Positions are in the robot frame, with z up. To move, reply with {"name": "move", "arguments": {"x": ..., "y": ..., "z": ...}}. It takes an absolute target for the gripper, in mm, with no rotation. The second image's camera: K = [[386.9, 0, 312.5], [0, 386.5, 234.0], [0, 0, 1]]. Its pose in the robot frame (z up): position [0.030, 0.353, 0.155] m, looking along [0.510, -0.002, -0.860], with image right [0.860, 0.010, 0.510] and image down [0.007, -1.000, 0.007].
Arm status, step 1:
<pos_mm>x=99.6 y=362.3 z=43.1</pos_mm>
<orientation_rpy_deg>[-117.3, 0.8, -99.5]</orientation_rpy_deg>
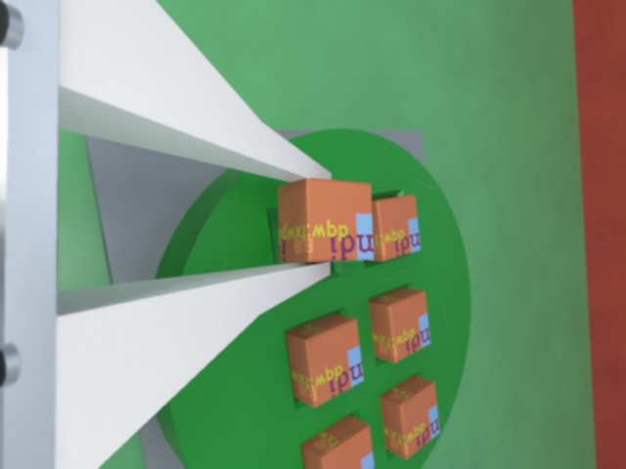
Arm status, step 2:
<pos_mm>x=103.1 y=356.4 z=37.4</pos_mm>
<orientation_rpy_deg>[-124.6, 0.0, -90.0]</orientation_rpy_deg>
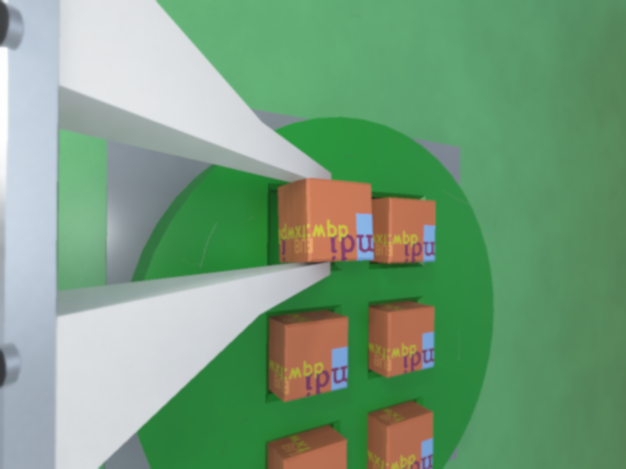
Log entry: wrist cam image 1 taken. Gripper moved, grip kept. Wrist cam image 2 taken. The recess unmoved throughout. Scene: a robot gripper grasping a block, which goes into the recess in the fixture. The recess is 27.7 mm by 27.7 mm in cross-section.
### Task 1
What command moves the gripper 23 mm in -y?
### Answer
{"name": "move", "arguments": {"x": 103.1, "y": 333.4, "z": 37.4}}
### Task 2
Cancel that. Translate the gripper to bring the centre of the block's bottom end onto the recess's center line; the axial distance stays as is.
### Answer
{"name": "move", "arguments": {"x": 103.6, "y": 355.2, "z": 37.4}}
